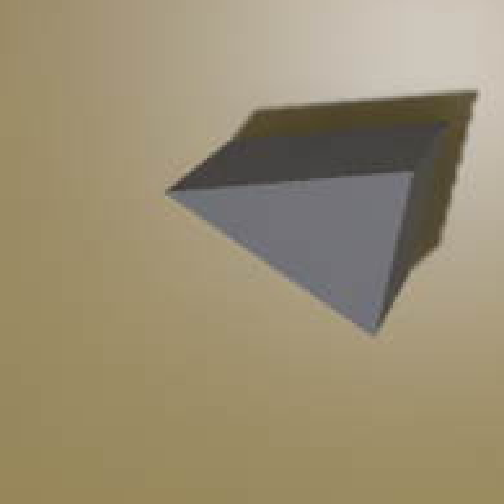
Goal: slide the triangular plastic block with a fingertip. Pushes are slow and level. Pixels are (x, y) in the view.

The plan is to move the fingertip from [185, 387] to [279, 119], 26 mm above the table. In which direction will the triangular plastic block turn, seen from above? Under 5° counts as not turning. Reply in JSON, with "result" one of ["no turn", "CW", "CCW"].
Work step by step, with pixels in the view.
In the view, it goes mostly up.
The center of mass is at [342, 205]. Projected to the push's height, it's at [329, 222].
The push's line passes left of the center of mass.
Pushing up, left of the center of mass, turns it clockwise.
Answer: {"result": "CW"}
